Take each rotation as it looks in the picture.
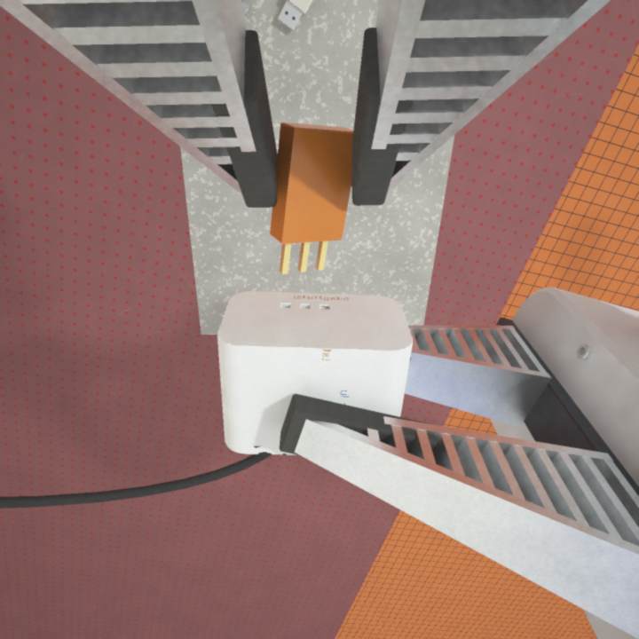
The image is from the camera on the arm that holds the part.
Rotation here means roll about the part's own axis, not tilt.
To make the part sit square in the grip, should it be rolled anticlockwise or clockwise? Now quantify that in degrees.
clockwise, 31°

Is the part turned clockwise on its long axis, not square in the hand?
no
